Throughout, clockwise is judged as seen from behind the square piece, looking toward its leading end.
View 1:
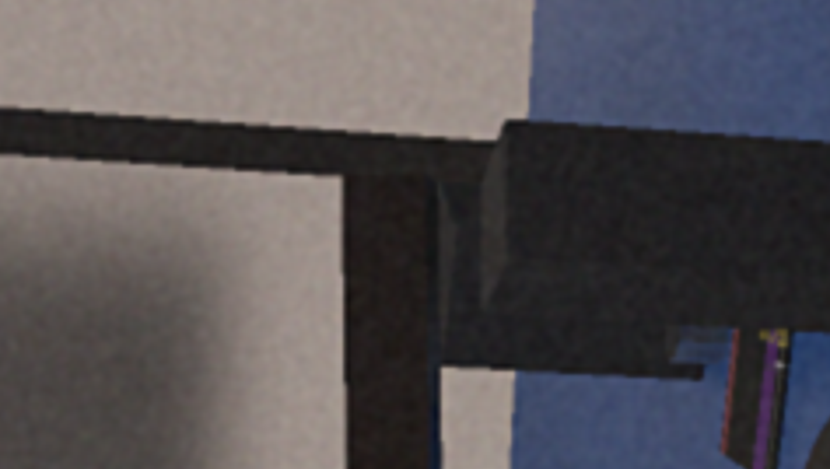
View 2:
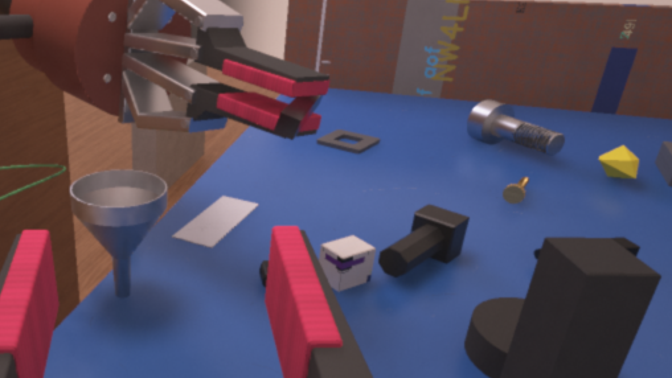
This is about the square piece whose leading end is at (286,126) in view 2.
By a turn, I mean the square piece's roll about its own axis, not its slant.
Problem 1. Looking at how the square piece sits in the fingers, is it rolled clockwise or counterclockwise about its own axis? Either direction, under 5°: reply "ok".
Counterclockwise
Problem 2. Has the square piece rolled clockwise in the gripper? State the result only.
No
